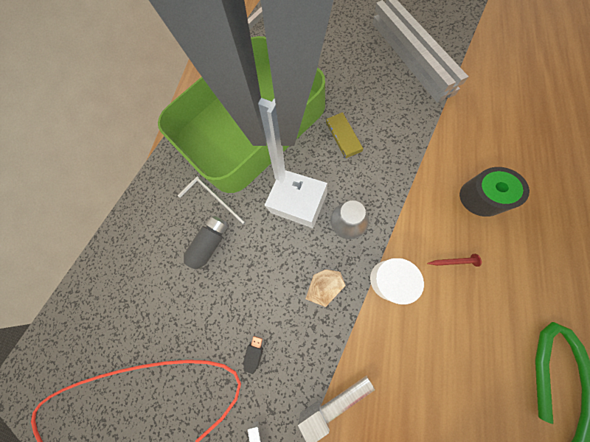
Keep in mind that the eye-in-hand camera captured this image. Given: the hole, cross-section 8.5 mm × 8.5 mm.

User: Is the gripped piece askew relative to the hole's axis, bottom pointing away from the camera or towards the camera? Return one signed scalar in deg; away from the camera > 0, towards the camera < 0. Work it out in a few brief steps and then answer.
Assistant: Bottom at (279, 178)
50 mm back along its center line: (274, 145)
If it were straight, that would be at (262, 141)
The difference has a component of 7.3 px towards the camera
At about 1.35 px/mm, that's 7.3 / 1.35 = 5.4 mm
Its upper end leans asin(5.4 / 50) = 6° that way, so its bottom points away from the camera
=> +6
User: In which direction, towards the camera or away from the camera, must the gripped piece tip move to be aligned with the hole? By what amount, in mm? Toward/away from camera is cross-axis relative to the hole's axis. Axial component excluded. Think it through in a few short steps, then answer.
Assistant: Bottom at (279, 178), hole at (297, 184)
Gap along the axis ≈ 10.4 mm
Pushed straight in, it lands at (282, 184)
Its miss has a component of 5.4 px away from the camera
Scale that way ≈ 1.0 px/mm
Offset = 5.4 / 1.0 = 5.4 mm
=> 5.4 mm towards
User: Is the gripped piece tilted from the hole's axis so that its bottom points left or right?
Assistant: Left
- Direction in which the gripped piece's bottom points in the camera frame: [0.00, 0.21, 0.98]
